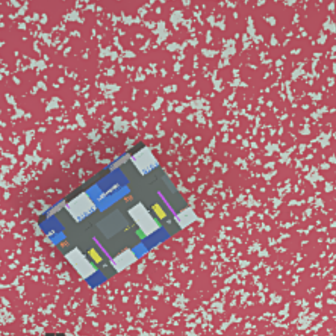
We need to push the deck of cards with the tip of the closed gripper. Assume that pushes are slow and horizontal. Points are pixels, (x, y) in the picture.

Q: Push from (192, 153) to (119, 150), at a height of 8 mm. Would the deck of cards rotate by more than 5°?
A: Yes.
